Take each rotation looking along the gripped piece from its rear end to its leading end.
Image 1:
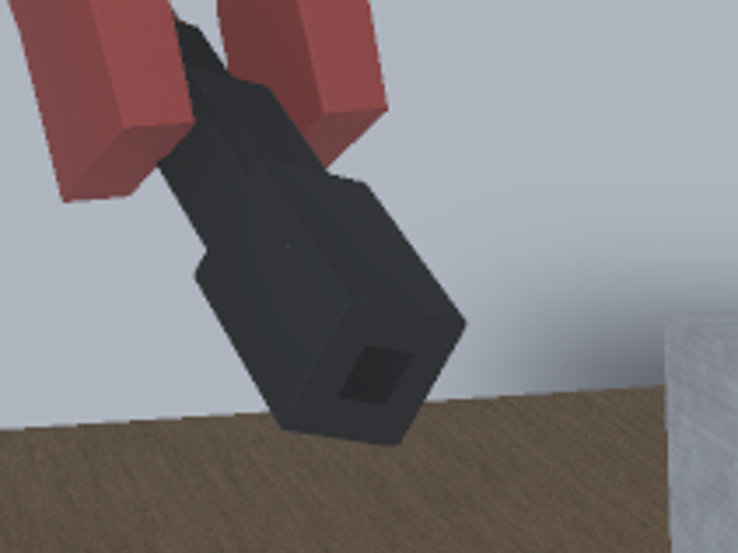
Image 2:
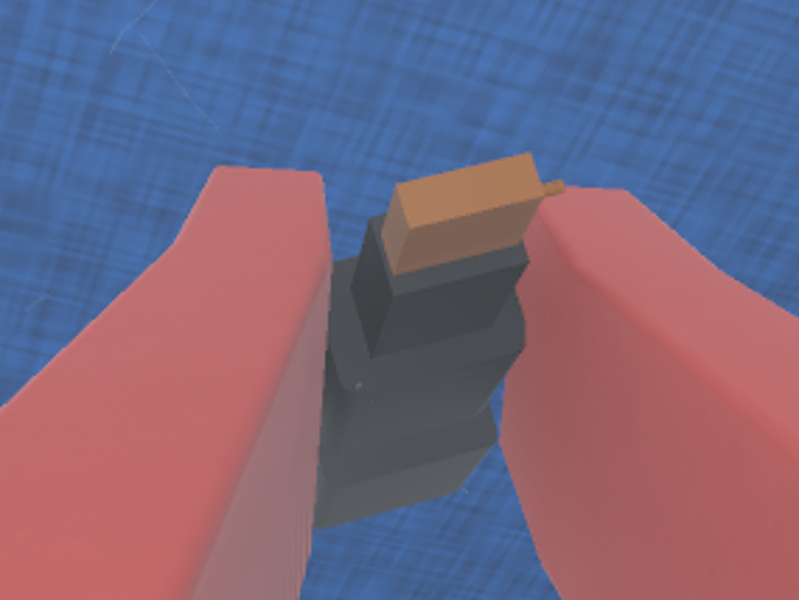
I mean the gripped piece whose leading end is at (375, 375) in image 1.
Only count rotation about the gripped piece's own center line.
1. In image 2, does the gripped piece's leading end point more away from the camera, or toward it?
away
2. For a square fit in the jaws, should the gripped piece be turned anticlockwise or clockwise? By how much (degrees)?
18° clockwise
